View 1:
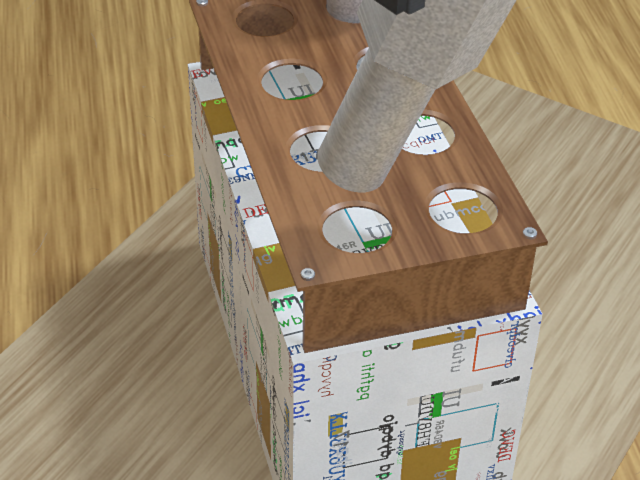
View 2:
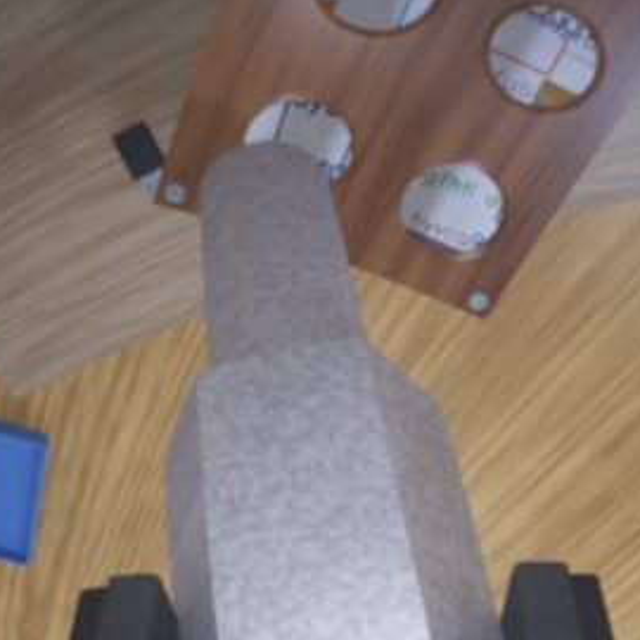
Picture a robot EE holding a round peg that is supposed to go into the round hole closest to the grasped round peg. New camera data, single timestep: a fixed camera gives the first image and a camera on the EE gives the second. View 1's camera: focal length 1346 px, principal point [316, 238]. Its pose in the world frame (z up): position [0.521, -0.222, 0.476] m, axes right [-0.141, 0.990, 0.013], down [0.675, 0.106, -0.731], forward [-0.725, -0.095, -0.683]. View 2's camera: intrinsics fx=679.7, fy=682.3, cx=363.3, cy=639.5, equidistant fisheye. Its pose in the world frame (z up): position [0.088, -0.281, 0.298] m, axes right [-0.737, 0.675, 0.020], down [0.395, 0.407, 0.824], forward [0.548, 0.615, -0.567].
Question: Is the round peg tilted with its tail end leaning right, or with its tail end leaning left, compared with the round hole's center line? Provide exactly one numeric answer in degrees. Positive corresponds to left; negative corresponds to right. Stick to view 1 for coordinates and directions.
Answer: -18
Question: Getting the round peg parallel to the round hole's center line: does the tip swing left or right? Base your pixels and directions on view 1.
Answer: right
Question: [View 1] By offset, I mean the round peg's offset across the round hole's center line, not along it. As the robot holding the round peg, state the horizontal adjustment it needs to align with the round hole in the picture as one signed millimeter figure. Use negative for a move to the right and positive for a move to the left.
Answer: -3.2 mm
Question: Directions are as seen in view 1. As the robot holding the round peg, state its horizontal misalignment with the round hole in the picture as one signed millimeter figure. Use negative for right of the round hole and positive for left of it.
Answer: +3.2 mm
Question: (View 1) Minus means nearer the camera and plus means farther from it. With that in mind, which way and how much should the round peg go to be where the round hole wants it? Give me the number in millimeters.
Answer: +3.8 mm
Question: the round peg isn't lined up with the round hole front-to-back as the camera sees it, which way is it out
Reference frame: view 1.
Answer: forward, toward the camera
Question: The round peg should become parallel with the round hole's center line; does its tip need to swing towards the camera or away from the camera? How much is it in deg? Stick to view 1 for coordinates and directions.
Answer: towards, 7°
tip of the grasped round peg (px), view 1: [351, 164]
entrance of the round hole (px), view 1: [357, 227]
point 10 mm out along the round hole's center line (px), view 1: [358, 208]
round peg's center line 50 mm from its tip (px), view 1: [399, 72]
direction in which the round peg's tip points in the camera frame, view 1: [-0.32, 0.60, 0.74]
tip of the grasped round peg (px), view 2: [264, 192]
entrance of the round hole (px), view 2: [297, 149]
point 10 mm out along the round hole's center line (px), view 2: [294, 159]
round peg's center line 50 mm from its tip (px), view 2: [288, 356]
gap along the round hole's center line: 35.4 mm
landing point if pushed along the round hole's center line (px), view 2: [277, 153]
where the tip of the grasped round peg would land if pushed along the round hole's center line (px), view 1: [349, 233]
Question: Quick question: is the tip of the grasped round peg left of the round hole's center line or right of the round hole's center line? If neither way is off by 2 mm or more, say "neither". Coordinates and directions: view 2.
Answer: left
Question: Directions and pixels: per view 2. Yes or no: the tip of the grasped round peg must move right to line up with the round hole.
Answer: yes
